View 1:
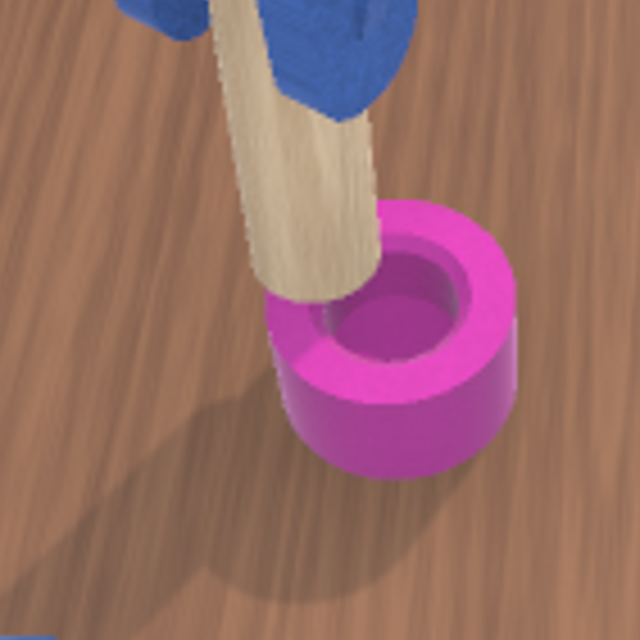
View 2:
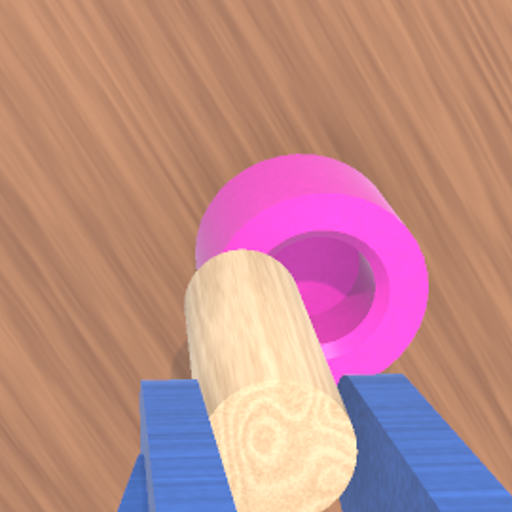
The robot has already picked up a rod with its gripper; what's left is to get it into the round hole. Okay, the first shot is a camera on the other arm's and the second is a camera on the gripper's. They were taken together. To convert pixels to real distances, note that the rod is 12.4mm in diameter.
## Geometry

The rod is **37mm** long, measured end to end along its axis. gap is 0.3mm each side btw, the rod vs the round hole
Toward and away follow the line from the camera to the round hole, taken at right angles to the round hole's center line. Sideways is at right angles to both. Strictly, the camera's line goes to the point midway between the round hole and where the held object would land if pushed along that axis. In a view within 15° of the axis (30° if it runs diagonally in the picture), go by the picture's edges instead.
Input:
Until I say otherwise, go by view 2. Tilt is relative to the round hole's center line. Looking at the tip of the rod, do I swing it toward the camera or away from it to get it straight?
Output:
Toward
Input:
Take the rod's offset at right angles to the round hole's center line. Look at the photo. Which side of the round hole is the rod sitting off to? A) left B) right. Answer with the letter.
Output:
A
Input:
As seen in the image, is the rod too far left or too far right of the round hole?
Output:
Too far left
